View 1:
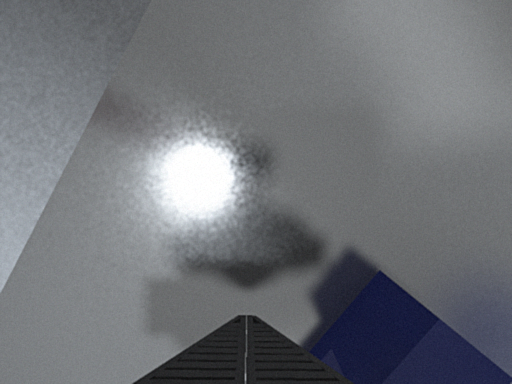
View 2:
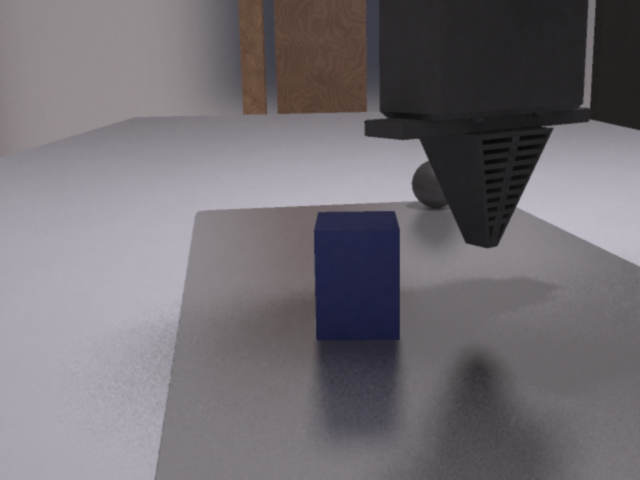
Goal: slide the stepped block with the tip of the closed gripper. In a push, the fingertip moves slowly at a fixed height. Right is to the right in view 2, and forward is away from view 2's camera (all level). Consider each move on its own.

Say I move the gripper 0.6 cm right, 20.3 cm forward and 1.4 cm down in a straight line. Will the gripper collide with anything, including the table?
Yes

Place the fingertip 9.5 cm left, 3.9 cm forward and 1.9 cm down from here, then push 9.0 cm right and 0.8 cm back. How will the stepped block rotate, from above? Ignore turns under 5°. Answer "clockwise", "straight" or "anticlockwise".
clockwise

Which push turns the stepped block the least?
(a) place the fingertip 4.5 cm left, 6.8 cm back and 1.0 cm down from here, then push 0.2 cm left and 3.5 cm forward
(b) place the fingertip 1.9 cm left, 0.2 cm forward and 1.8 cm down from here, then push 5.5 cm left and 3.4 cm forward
(a)

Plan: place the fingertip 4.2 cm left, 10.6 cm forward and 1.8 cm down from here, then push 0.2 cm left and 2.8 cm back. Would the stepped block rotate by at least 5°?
No

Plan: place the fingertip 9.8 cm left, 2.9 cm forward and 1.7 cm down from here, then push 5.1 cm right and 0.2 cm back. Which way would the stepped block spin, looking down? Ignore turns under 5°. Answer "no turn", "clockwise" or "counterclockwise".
clockwise

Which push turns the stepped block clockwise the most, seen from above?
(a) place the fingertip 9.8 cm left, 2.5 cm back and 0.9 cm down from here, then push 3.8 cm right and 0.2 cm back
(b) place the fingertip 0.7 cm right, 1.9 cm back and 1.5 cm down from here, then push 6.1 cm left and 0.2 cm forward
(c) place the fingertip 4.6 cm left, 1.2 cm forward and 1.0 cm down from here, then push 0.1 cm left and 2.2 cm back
(b)
